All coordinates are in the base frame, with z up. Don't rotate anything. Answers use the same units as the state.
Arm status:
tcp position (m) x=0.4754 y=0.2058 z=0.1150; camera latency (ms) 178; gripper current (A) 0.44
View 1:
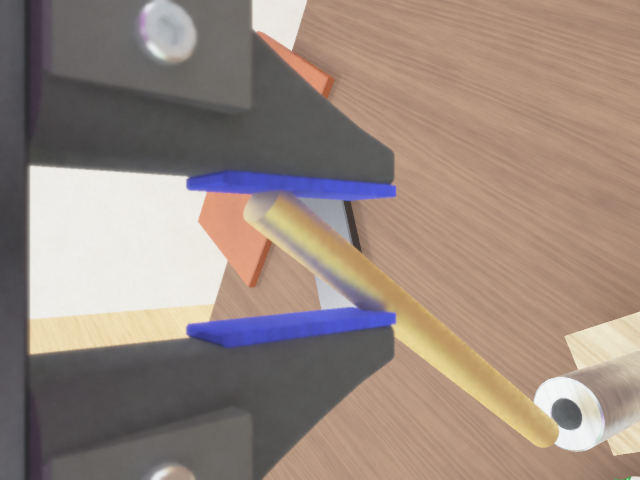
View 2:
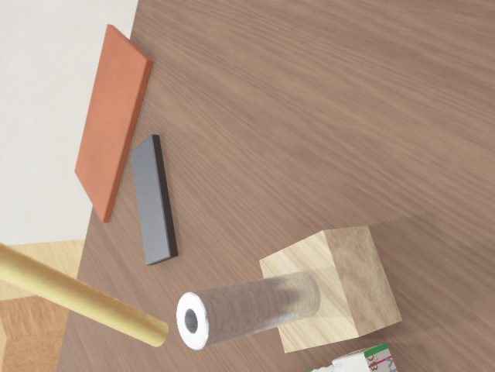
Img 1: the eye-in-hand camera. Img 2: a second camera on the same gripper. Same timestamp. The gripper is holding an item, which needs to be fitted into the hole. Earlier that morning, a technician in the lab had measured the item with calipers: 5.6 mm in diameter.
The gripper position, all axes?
x=0.4754 y=0.2058 z=0.1150
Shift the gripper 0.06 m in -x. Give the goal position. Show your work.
Now at x=0.4754 y=0.2058 z=0.1150
Move by x=-0.0600 y=0.0000 z=0.0000
x: 0.4754 - 0.0600 = 0.4154
y: 0.2058 + 0.0000 = 0.2058
z: 0.1150 + 0.0000 = 0.1150
So: x=0.4154 y=0.2058 z=0.1150
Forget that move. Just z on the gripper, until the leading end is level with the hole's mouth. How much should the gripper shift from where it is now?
x=0.0000 y=0.0000 z=-0.0083
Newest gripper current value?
0.44 A
